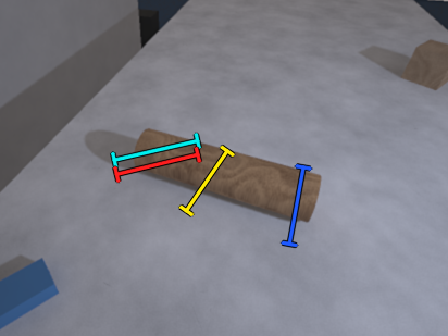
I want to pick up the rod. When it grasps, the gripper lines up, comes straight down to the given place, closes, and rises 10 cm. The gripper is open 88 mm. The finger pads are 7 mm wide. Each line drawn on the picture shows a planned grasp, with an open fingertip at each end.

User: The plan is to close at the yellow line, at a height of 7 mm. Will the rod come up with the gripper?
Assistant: Yes.
